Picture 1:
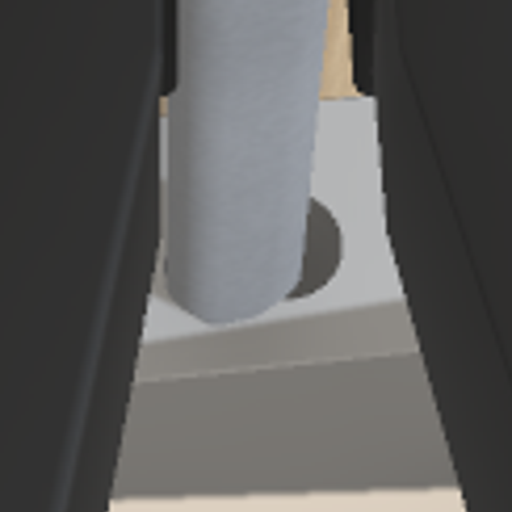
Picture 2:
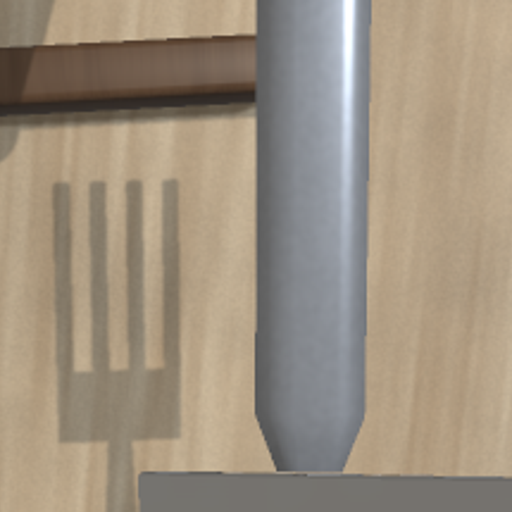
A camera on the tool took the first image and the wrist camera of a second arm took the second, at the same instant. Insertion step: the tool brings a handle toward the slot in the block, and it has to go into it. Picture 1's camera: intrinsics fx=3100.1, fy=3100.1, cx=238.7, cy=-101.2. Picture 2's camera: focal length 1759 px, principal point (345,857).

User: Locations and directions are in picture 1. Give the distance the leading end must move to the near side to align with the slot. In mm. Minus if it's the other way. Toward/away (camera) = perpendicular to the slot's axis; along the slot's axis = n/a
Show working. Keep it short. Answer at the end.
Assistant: Picture 1: leading end at (231,298), slot at (258,247)
Picture 2: leading end at (309,472), slot at (335,474)
Let g be the gap along the axis, d the offset away from picture 1's camera, and s the offset to the right in picture 1
s ≈ -1.4 mm
In picture 1 it looks -3.2 mm out along the axis: 0.41 g + 0.91 d + 0.01 s = -3.2
In picture 2 it looks 0.1 mm out along the axis: 1.0 g + 0.01 d = 0.1
Solving: g = 0.1 mm, d = -3.6 mm
=> -3.6
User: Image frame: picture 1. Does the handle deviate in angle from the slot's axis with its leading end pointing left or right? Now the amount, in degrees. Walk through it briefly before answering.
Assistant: Leading end at (231,298)
30 mm back along its center line: (245,62)
If it were straight, that would be at (247,64)
The difference has a component of 2.3 px left
At about 19.55 px/mm, that's 2.3 / 19.55 = 0.1 mm
Its back end leans asin(0.1 / 30) = 0° that way
=> 0°
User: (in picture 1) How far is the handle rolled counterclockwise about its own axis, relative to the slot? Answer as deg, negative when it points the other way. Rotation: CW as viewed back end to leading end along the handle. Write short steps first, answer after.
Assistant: Across its leading end, its midline runs from (192,307) to (270,289)
Matched to the slot, that would run from (191,302) to (271,294)
So it's rolled about 7° counterclockwise
=> 7
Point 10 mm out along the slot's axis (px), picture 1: (264,174)
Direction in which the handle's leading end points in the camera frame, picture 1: [-0.02, 0.51, 0.86]
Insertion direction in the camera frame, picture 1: [-0.03, 0.51, 0.86]
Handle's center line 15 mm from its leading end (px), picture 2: (311,258)
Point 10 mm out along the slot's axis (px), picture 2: (337,337)
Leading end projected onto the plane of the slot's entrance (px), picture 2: (309,474)
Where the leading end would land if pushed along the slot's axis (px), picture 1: (231,299)
